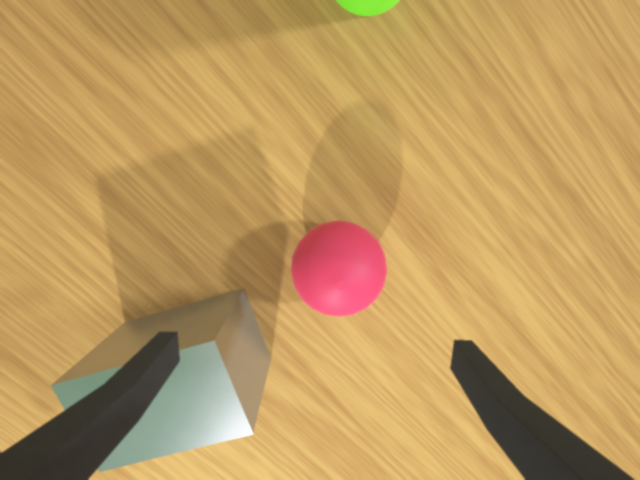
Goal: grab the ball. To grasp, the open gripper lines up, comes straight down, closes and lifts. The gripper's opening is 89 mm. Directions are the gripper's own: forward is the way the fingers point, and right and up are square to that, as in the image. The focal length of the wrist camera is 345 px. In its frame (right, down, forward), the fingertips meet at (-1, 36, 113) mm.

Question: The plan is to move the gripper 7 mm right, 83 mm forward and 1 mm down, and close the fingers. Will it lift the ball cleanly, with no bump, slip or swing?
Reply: Yes

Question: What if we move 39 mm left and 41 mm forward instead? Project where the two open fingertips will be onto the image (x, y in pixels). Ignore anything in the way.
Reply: (127, 293) and (329, 299)

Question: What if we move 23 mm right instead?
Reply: (249, 348) and (521, 356)

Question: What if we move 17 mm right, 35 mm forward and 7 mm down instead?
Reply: (253, 319) and (460, 325)

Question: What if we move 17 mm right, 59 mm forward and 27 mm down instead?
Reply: (262, 332) and (436, 337)

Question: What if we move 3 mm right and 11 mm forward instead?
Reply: (201, 329) and (449, 336)

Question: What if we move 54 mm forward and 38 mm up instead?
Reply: (221, 206) and (417, 212)

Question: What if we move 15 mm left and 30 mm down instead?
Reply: (140, 423) and (397, 430)
